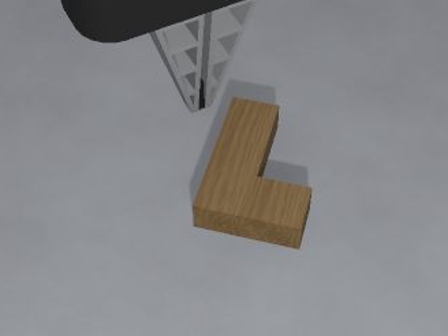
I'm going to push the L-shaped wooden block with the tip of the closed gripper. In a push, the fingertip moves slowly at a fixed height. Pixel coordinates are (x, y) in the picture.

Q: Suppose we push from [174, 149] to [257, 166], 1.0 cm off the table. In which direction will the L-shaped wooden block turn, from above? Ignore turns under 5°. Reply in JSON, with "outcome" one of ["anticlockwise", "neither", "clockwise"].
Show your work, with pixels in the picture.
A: In the picture, it goes mostly right.
The center of mass is at [248, 176].
The push's line passes above the center of mass.
Pushing right, above the center of mass, turns it clockwise.
Answer: {"outcome": "clockwise"}
